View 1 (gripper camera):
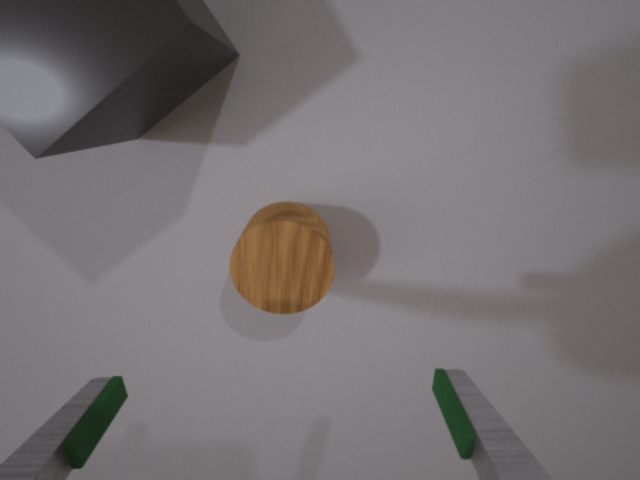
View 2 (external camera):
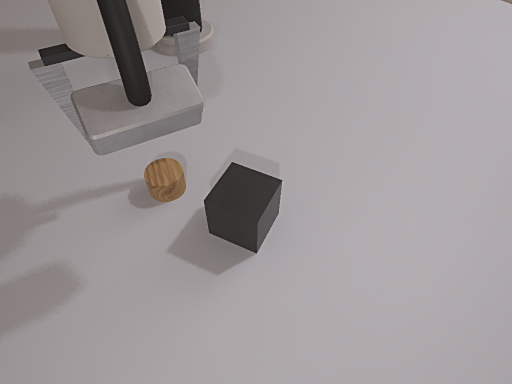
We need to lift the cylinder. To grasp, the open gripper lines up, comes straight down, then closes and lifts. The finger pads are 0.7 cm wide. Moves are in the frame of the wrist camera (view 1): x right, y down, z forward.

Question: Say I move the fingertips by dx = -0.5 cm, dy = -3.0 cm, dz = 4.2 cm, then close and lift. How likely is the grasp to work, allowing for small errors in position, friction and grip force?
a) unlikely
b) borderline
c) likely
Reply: c
